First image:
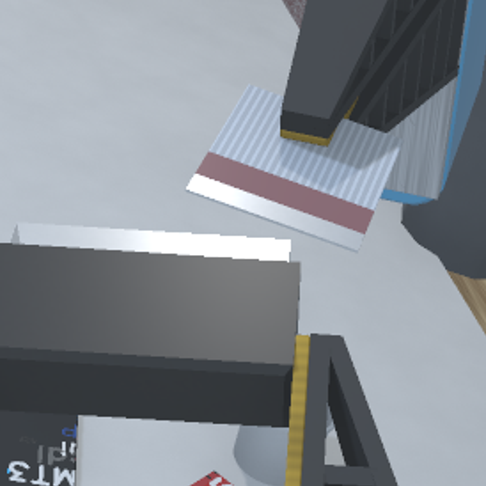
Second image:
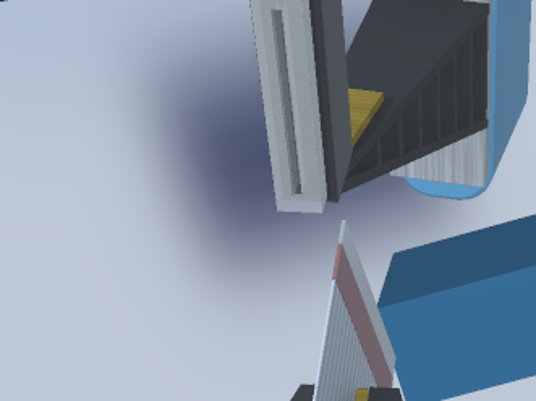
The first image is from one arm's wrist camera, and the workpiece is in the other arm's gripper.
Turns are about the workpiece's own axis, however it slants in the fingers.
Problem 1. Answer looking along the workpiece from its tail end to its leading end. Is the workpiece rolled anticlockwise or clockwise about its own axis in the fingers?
anticlockwise

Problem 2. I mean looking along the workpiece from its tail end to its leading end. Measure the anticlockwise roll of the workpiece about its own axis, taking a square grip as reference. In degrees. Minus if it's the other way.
10

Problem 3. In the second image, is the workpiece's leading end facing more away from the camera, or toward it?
away
